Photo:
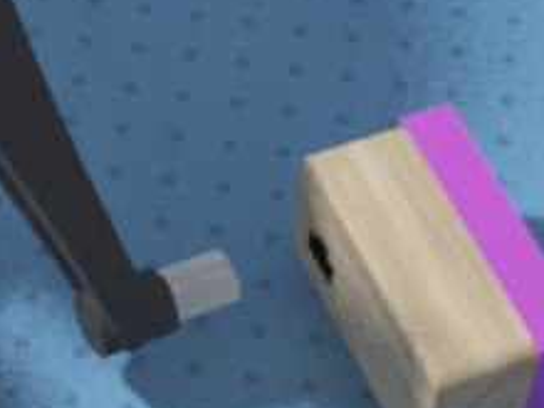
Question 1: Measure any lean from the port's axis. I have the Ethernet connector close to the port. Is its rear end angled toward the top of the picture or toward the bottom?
Bottom
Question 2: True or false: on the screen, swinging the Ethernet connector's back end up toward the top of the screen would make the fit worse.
False
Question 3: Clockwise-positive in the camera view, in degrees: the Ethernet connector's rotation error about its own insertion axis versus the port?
-33°
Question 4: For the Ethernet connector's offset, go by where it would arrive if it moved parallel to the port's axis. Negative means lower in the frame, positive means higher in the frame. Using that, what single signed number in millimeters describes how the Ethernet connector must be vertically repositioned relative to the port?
-2 mm
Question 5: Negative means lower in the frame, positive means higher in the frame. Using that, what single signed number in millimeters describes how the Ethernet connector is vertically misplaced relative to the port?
+2 mm
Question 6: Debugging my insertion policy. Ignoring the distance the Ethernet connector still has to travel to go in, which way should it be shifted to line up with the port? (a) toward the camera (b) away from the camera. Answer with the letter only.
b
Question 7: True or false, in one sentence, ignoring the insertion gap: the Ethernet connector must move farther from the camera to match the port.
True, it must move farther from the camera.
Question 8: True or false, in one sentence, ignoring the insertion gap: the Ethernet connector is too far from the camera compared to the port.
False, it is not too far from the camera.
